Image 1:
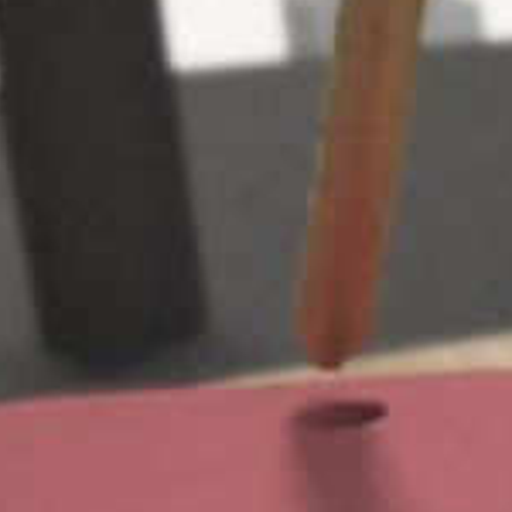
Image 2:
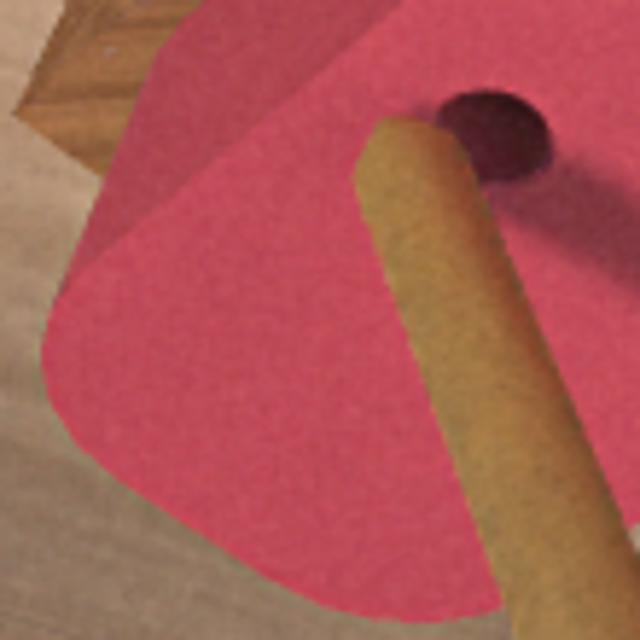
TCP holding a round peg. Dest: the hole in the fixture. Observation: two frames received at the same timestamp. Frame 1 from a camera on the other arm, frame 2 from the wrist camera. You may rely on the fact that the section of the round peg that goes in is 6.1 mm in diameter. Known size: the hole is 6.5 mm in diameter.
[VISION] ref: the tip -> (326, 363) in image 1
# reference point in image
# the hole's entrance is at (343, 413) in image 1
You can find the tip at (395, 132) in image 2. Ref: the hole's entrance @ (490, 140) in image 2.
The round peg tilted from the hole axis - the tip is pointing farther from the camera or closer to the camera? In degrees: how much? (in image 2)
Farther, 6 degrees
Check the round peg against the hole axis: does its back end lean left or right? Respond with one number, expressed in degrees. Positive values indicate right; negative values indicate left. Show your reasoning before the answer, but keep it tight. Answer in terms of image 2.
Tip at (395, 132)
30 mm back along its center line: (547, 518)
If it were straight, that would be at (286, 552)
The difference has a component of 247.0 px right
At about 23.02 px/mm, that's 247.0 / 23.02 = 10.7 mm
Its back end leans asin(10.7 / 30) = 21° that way, so its tip points left
Final answer: 21
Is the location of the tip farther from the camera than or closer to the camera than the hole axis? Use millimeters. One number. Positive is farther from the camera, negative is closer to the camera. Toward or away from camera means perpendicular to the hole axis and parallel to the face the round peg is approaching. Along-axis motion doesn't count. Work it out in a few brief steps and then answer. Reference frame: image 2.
Image 2: tip at (395, 132), hole at (490, 140)
Image 1: tip at (326, 363), hole at (343, 413)
Let g be the gap along the axis, d the offset away from image 2's camera, and s the offset to the right in image 2
s ≈ -5.1 mm
In image 2 it looks 0.6 mm out along the axis: 0.62 g + 0.78 d + 0.02 s = 0.6
In image 1 it looks 4.1 mm out along the axis: 0.95 g - 0.12 d - 0.29 s = 4.1
Solving: g = 2.6 mm, d = -1.2 mm
Final answer: -1.2
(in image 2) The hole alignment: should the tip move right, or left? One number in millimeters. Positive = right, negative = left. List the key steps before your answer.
Tip at (395, 132), hole at (490, 140)
Gap along the axis ≈ 2.6 mm
Pushed straight in, it lands at (402, 103)
Its miss has a component of 94.3 px left
Scale that way ≈ 18.44 px/mm
Offset = 94.3 / 18.44 = 5.1 mm
Final answer: 5.1
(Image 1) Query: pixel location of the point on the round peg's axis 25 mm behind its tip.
(371, 73)
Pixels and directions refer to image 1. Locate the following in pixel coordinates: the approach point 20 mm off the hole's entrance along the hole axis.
(311, 156)
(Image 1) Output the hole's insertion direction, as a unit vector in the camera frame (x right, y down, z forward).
[0.05, 0.94, 0.34]
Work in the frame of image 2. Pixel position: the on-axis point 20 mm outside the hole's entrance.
(439, 393)
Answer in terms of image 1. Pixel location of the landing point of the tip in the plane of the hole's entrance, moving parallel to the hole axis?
(330, 394)
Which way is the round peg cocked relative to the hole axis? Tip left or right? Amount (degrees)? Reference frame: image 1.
Left, 13 degrees
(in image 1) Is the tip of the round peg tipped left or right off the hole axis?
Left
